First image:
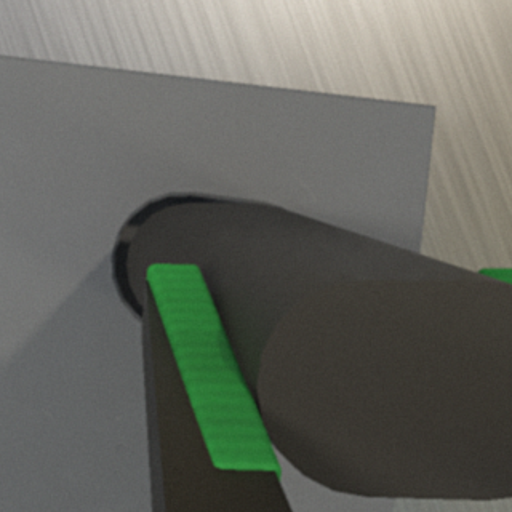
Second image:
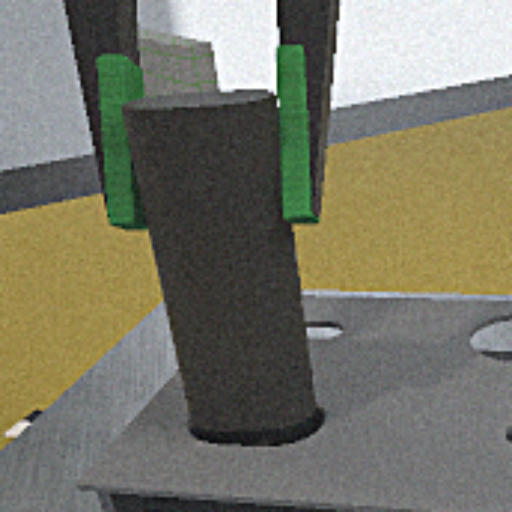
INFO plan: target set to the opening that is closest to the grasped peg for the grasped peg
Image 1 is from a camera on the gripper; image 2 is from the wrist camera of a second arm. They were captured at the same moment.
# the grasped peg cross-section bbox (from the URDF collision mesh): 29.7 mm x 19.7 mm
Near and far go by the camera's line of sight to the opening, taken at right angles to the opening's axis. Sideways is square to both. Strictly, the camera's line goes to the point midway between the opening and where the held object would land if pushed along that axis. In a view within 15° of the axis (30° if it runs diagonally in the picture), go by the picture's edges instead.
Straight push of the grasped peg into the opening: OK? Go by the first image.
No. Twist the grasped peg 7° clockwise, as seen from its rear end. Then guide it straight in.

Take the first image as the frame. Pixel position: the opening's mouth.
(217, 269)

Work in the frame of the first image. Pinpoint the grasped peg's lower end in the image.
(223, 266)

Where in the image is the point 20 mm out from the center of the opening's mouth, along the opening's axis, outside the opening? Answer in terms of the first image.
(254, 287)

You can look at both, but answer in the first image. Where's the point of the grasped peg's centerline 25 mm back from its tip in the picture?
(274, 297)

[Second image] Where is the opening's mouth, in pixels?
(256, 419)

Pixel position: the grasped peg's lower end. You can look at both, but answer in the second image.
(253, 409)

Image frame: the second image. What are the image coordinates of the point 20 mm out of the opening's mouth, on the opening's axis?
(242, 342)

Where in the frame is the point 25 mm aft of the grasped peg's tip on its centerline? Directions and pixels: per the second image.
(235, 308)

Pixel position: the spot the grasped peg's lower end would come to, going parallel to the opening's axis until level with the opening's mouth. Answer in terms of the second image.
(255, 420)

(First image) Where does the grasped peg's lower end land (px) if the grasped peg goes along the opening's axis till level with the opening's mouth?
(218, 264)
